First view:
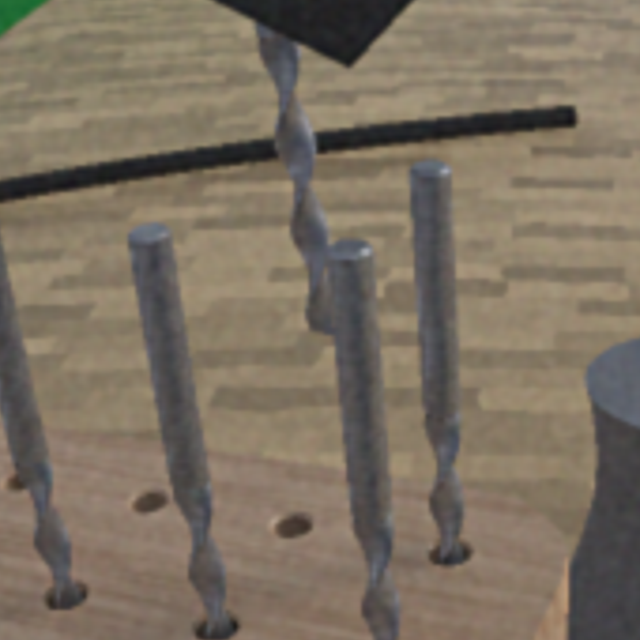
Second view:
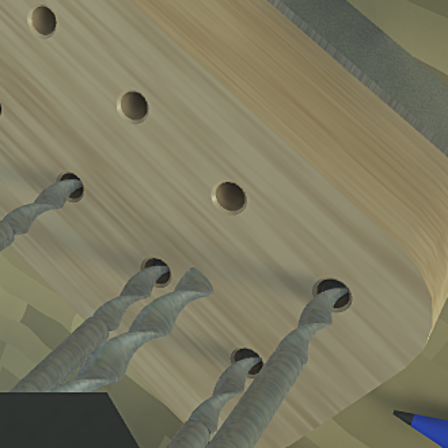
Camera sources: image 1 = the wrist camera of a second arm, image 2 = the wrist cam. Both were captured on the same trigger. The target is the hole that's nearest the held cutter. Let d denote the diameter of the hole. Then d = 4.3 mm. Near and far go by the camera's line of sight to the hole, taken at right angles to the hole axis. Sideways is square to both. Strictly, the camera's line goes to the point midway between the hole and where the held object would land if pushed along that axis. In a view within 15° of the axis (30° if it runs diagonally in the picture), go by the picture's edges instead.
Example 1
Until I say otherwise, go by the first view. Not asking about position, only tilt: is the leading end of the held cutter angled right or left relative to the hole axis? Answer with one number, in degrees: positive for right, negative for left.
4
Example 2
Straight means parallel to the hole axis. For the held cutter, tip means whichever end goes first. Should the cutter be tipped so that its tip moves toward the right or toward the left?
Its tip should move toward the left.
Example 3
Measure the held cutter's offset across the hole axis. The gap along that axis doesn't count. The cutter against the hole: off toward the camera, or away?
away
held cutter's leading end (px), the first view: [326, 330]
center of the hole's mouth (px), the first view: [291, 524]
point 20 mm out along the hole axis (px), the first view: [271, 363]
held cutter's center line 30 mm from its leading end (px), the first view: [279, 48]
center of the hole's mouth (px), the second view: [228, 197]
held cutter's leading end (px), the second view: [201, 280]
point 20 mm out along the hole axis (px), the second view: [162, 260]
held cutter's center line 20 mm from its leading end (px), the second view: [103, 368]
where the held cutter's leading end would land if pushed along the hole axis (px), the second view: [272, 205]
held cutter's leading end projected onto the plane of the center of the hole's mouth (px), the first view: [344, 511]
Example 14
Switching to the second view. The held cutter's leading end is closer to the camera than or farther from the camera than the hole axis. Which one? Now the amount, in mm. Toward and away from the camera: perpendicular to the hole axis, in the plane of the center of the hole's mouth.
closer, 4 mm
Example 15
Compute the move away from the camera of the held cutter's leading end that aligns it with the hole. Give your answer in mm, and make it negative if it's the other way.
4
